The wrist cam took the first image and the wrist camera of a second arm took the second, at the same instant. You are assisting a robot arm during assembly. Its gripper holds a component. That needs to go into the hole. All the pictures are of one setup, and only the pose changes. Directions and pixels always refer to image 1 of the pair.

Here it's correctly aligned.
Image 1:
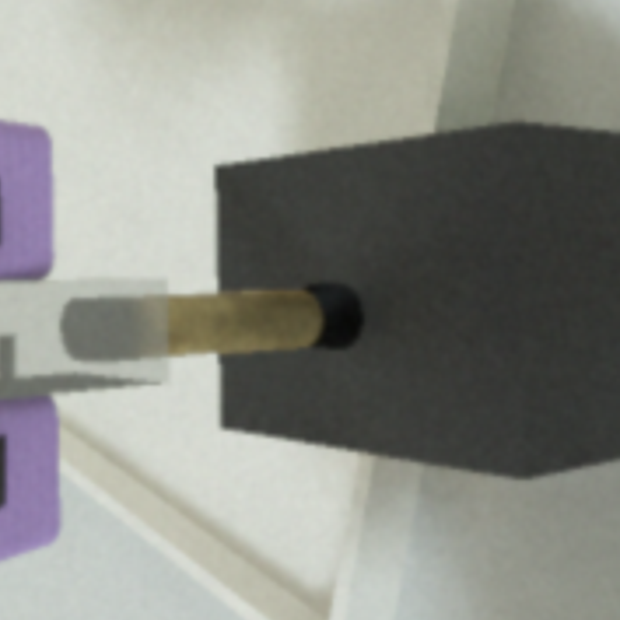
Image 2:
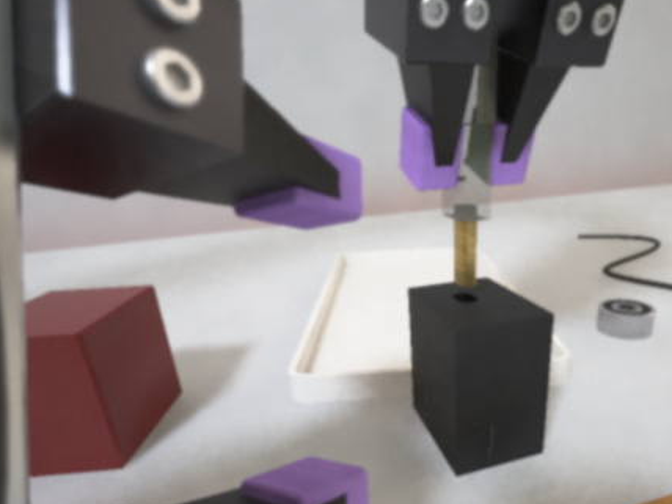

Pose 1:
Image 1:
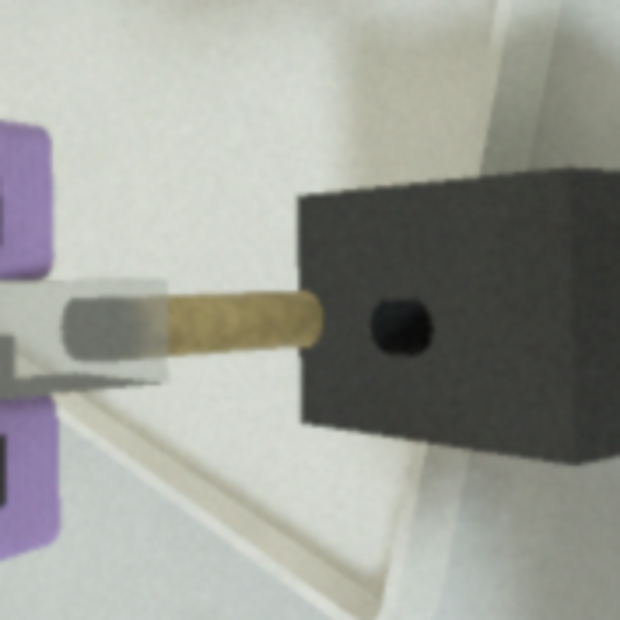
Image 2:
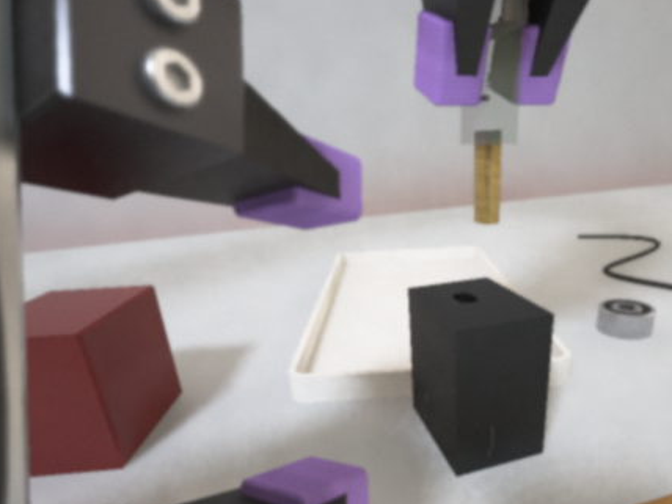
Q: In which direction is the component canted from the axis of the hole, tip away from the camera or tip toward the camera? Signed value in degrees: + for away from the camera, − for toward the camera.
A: 0

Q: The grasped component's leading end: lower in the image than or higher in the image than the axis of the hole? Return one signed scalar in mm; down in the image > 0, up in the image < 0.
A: -1.5

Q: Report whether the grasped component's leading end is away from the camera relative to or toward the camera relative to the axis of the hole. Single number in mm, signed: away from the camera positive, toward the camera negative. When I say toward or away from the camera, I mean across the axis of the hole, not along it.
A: -8.3

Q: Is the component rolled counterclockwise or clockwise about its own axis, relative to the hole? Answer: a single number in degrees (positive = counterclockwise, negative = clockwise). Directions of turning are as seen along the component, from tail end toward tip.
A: 0

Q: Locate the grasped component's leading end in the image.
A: (293, 318)

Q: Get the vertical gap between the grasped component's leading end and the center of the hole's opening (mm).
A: 22.5

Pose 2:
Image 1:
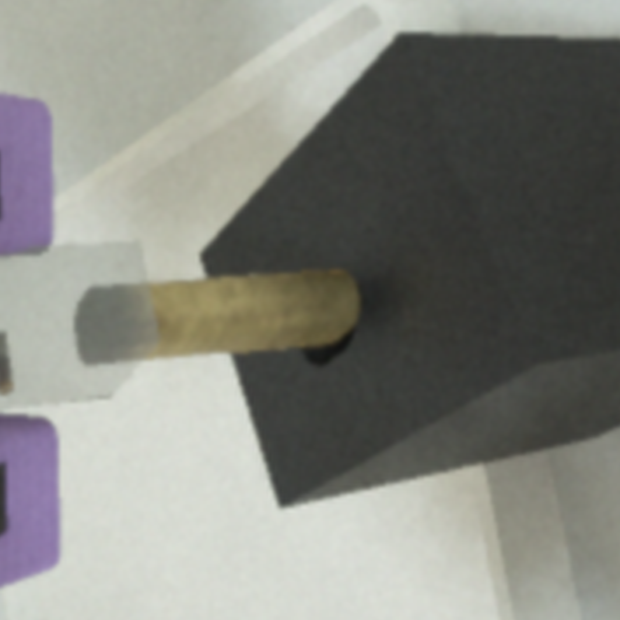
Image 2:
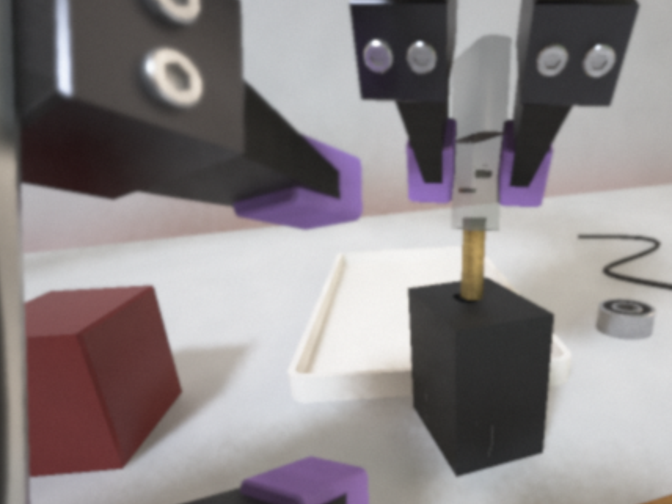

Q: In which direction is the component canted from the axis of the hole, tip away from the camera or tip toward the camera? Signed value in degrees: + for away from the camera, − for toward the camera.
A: -7

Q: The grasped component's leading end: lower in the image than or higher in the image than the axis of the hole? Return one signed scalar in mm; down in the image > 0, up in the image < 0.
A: -1.4

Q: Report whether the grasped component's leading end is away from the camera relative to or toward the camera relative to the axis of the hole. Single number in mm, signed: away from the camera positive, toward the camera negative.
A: -4.4

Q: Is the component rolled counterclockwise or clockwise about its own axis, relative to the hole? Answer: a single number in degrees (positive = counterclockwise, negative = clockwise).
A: -3

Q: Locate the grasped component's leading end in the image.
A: (336, 307)

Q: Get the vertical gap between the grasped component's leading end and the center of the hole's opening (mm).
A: 1.6
